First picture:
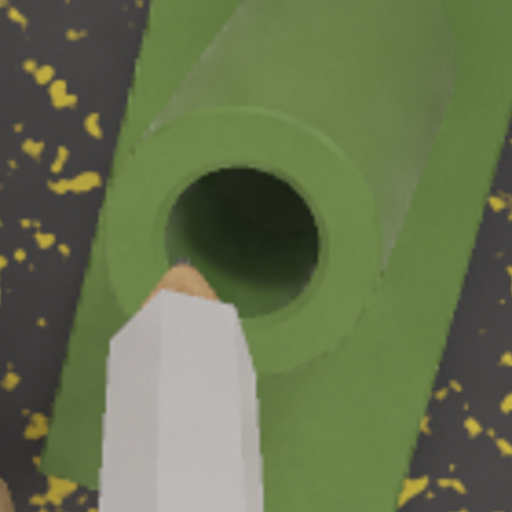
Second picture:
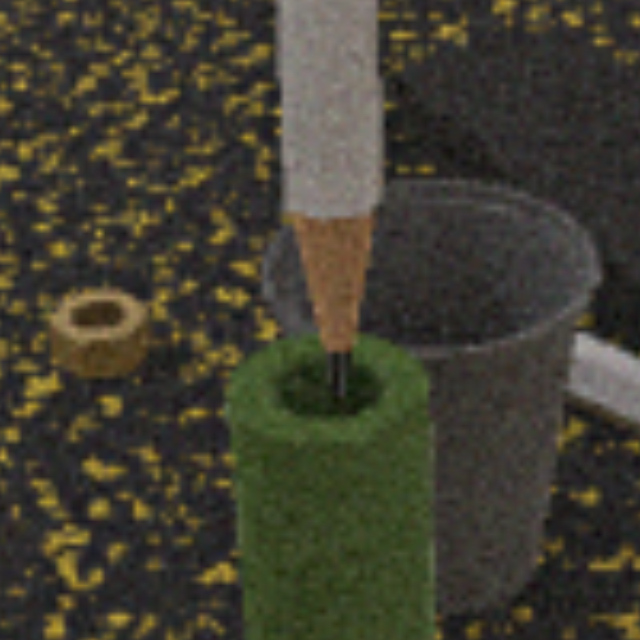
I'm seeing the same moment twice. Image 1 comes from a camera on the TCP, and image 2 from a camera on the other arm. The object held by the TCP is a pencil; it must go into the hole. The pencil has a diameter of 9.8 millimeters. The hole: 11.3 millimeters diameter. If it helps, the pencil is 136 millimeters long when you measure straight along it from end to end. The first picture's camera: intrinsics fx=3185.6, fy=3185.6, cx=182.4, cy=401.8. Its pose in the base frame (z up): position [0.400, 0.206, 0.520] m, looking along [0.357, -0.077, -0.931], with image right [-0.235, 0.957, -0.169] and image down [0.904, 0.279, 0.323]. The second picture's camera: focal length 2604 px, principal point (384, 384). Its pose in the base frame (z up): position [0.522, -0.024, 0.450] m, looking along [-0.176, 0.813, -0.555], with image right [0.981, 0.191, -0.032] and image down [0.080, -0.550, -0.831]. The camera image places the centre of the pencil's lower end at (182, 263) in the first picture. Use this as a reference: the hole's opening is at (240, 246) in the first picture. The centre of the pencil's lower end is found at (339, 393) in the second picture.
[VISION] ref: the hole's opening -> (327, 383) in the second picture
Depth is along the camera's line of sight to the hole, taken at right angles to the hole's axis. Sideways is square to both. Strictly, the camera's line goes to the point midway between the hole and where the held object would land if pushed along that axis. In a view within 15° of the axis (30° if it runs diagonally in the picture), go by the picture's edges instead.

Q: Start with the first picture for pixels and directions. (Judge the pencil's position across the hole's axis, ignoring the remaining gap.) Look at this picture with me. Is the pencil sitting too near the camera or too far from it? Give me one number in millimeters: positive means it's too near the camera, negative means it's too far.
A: -3 mm
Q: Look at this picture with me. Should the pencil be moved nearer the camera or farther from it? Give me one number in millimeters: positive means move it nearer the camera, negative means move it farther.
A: +3 mm
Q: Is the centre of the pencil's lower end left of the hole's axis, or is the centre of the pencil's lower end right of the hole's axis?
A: Left
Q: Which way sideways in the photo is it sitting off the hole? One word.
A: left
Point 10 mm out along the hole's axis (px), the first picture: (217, 286)
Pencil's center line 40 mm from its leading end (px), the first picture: (182, 466)
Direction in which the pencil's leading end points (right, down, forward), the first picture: [0.00, -0.35, 0.94]
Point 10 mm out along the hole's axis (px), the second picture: (323, 300)
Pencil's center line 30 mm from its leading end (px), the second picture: (330, 106)
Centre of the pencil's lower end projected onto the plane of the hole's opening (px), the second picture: (340, 405)
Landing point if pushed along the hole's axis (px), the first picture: (186, 258)
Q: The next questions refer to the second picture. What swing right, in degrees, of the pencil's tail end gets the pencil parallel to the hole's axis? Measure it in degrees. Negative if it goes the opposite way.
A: -1
